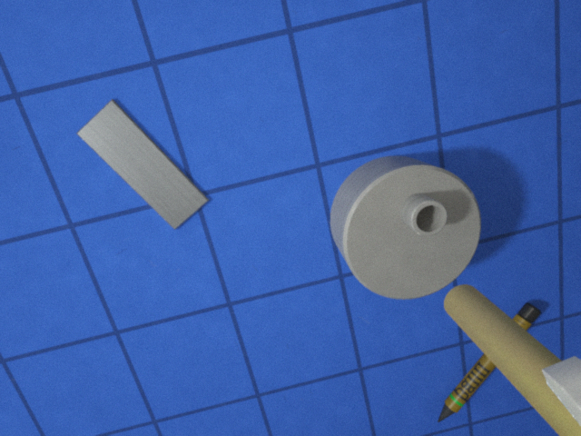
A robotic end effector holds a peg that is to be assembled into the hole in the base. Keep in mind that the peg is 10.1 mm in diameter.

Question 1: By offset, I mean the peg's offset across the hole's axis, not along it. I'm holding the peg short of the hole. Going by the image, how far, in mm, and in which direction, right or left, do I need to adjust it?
9.8 mm, right
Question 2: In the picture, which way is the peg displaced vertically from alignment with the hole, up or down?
Down
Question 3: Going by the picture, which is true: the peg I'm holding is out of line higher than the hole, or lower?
lower
